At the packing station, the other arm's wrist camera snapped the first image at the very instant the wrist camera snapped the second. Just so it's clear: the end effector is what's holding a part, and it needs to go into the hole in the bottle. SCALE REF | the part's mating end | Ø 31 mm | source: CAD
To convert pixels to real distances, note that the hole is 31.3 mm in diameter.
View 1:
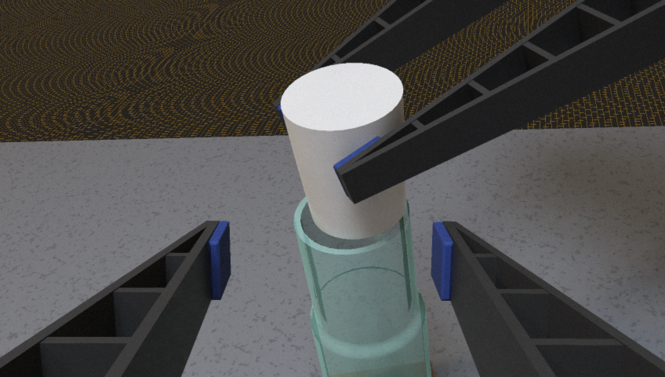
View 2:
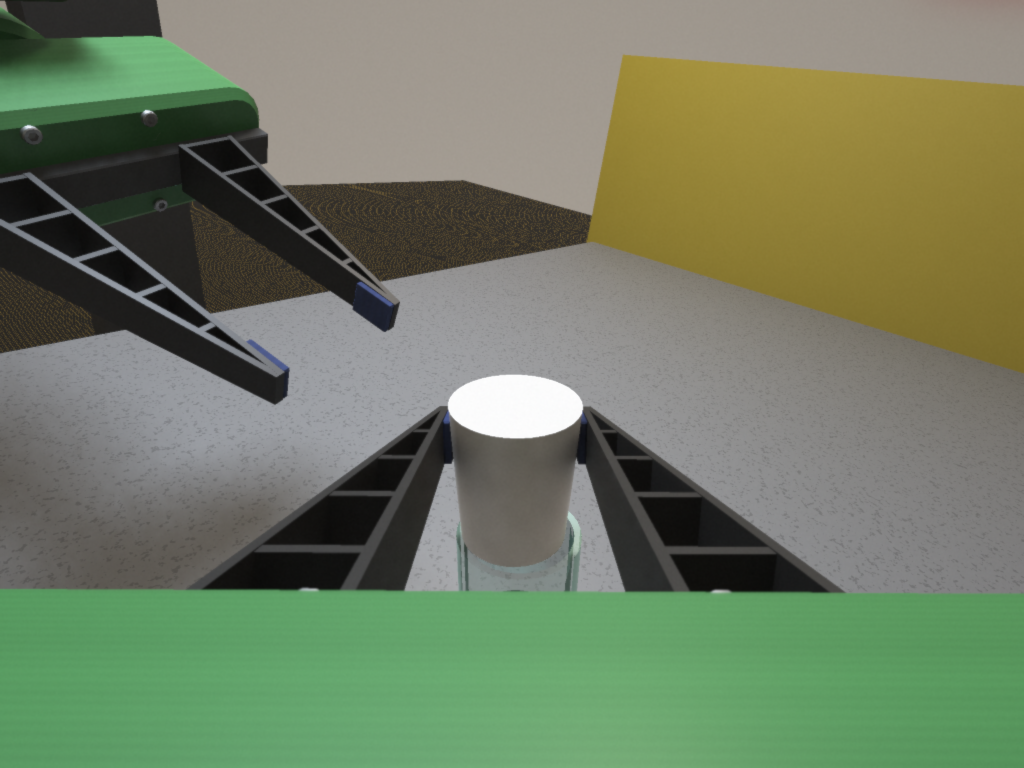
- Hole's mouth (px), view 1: [351, 213]
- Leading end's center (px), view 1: [358, 206]
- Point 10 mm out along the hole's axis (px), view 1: [346, 187]
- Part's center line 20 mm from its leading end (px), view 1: [350, 152]
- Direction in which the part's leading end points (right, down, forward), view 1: [0.14, 0.76, 0.63]
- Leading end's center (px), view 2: [513, 528]
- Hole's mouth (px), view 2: [518, 531]
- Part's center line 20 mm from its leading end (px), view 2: [514, 468]
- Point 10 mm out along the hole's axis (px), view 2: [519, 503]
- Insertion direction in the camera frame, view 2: [-0.01, 0.90, 0.43]
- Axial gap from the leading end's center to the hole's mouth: 2.9 mm
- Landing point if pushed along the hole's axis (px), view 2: [513, 536]
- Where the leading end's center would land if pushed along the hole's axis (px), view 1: [359, 213]
